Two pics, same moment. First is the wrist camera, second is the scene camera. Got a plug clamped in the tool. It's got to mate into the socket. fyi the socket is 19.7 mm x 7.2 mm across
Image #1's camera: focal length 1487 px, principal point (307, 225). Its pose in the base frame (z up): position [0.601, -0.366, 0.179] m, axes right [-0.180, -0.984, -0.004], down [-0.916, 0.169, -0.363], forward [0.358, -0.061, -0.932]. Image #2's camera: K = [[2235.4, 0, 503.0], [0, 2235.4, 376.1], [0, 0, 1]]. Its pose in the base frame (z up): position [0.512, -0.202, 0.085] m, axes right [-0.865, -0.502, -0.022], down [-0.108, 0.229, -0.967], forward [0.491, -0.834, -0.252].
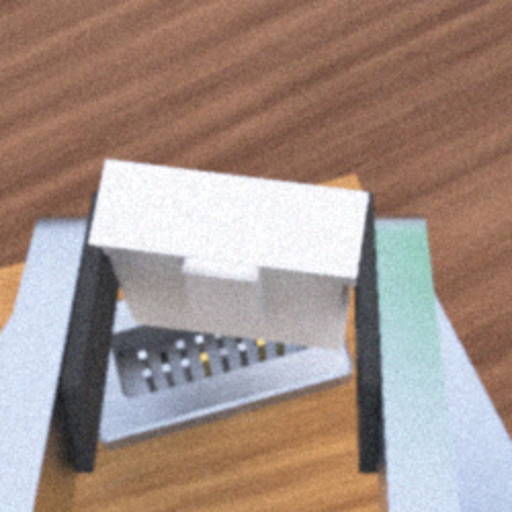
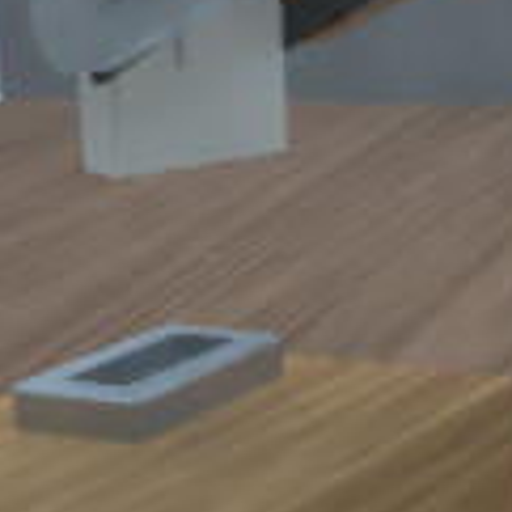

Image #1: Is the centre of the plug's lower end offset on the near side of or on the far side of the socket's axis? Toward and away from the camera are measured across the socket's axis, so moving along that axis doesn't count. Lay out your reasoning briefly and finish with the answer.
Image #1: bottom at (242, 303), socket at (210, 341)
Image #2: bottom at (188, 163), socket at (152, 358)
Let g be the gap along the axis, d the offset away from image #1's camera, and s the offset to the right in image #1
s ≈ 3.7 mm
In image #1 it looks 2.6 mm out along the axis: 0.3 g + 0.95 d - 0.04 s = 2.6
In image #2 it looks 18.2 mm out along the axis: 0.97 g + 0.15 d + 0.19 s = 18.2
Solving: g = 18.5 mm, d = -2.9 mm
=> Near side
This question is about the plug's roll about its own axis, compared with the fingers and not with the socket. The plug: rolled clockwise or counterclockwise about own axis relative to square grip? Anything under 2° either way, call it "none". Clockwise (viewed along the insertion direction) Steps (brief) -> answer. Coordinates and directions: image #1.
Across its bottom, its midline runs from (137, 289) to (347, 317)
Square in the fingers, that would run from (136, 303) to (348, 303)
So it's rolled about 8° clockwise
=> Clockwise
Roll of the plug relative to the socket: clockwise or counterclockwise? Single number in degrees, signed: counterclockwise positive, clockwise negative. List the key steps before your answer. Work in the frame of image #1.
Across its bottom, its midline runs from (137, 289) to (347, 317)
Matched to the socket, that would run from (139, 331) to (344, 275)
So it's rolled about 24° clockwise
=> -24
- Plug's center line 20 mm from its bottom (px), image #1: (229, 221)
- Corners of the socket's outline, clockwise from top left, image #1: (107, 334), (293, 283), (313, 348), (124, 400)
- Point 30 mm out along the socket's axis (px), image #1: (186, 236)
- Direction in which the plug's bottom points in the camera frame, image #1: [0.01, 0.37, 0.93]
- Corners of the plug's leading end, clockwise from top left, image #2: (82, 172), (251, 147), (290, 154), (120, 180)
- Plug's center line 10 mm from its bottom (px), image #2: (181, 56)
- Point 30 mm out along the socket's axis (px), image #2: (132, 42)
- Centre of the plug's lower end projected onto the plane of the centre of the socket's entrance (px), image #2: (199, 353)
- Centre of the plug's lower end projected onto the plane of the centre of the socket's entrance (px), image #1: (250, 360)
